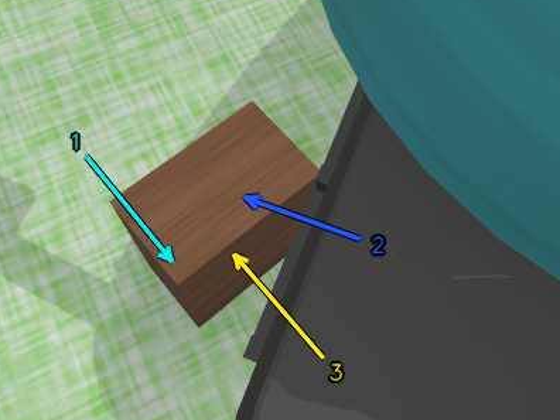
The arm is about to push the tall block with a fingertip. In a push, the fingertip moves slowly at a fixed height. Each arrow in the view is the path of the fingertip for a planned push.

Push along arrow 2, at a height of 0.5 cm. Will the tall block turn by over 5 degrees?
Yes.
